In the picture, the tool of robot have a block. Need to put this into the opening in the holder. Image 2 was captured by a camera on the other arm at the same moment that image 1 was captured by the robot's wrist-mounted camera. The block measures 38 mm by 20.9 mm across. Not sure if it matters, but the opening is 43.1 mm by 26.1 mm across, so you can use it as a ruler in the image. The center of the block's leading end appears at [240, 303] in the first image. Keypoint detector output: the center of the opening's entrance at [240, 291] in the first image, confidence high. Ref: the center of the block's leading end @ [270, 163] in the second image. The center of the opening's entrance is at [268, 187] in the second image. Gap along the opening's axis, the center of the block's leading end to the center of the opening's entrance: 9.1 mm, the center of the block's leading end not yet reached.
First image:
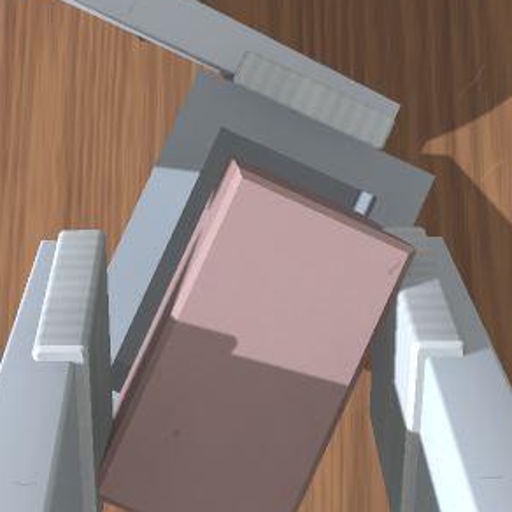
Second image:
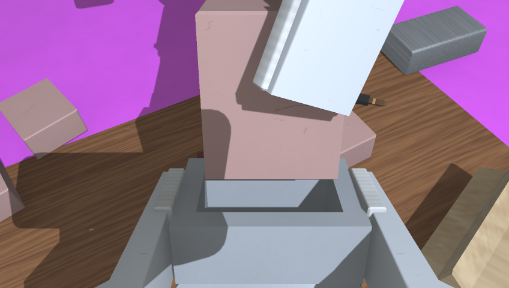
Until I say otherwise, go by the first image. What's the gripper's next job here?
It's lined up and straight, so guide it straight in.
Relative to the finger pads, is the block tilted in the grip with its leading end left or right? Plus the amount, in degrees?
0 degrees
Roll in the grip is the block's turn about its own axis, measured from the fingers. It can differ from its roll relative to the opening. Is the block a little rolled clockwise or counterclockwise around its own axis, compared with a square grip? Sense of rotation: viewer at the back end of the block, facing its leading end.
Clockwise
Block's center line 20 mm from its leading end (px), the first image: [245, 327]
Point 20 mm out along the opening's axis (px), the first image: [244, 313]
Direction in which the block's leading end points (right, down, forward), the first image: [-0.02, 0.00, 1.00]
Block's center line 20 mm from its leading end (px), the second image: [271, 102]
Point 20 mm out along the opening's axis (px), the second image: [269, 131]
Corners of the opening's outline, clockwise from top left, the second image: [205, 167], [329, 167], [343, 212], [196, 212]
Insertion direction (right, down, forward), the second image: [0.00, 0.89, 0.45]
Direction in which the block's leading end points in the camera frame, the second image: [0.00, 0.89, 0.45]
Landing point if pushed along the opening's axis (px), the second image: [269, 187]
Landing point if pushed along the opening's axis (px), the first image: [239, 294]
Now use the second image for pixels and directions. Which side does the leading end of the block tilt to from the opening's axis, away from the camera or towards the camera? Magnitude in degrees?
0 degrees
